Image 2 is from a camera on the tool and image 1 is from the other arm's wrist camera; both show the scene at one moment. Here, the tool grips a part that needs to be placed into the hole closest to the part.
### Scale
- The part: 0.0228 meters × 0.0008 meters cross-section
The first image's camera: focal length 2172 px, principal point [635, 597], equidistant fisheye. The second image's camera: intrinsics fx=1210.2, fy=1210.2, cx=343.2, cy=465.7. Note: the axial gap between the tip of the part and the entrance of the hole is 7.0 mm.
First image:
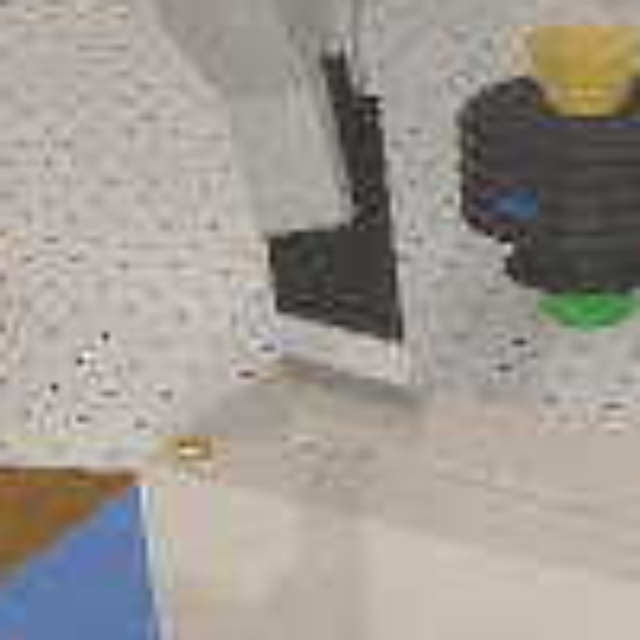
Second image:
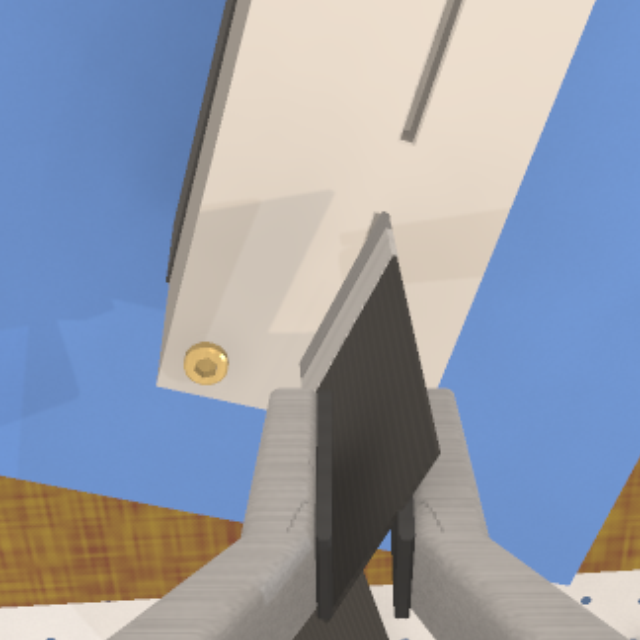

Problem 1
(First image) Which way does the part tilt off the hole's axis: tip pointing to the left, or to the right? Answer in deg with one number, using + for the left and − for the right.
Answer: -3
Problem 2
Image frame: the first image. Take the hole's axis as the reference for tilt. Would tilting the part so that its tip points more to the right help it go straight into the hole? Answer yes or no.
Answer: no
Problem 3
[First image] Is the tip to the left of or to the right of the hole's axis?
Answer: right
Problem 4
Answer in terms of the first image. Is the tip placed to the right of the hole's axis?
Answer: yes
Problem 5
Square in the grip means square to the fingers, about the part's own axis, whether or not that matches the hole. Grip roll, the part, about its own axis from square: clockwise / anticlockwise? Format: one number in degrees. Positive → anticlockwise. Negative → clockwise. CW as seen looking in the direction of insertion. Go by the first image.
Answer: -26
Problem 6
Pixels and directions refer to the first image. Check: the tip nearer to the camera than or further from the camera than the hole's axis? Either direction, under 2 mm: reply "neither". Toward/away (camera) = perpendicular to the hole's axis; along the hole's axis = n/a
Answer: neither
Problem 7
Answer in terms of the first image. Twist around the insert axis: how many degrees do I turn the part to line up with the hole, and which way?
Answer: 9°, counterclockwise
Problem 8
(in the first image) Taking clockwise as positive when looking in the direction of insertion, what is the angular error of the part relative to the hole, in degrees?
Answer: 9°
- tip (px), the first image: [347, 393]
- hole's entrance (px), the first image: [312, 443]
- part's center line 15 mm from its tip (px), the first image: [334, 293]
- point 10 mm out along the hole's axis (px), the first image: [307, 377]
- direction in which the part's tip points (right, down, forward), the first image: [0.05, 0.84, 0.53]
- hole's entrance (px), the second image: [353, 298]
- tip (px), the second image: [342, 291]
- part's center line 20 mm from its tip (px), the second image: [356, 388]
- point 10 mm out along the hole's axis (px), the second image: [358, 339]
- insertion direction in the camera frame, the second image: [-0.05, -0.60, 0.80]
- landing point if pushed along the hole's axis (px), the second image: [339, 263]
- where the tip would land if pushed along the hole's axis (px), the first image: [350, 440]
